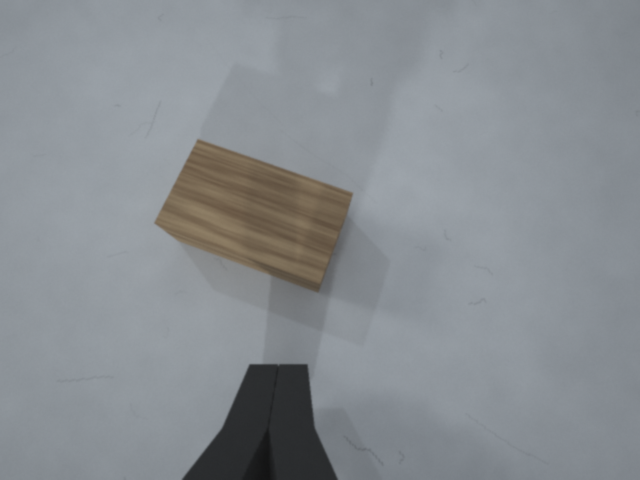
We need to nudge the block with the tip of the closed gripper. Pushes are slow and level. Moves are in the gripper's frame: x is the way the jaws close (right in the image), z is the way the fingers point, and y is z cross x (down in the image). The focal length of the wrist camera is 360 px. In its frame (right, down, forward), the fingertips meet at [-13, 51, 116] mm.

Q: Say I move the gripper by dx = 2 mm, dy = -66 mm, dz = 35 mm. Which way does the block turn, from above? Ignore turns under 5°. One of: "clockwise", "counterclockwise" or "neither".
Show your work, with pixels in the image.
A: The push goes from [279, 396] to [289, 183].
In the image, it goes mostly up.
The center of mass is at [260, 218].
The push's line passes right of the center of mass.
Pushing up, right of the center of mass, turns it counterclockwise.
Answer: counterclockwise
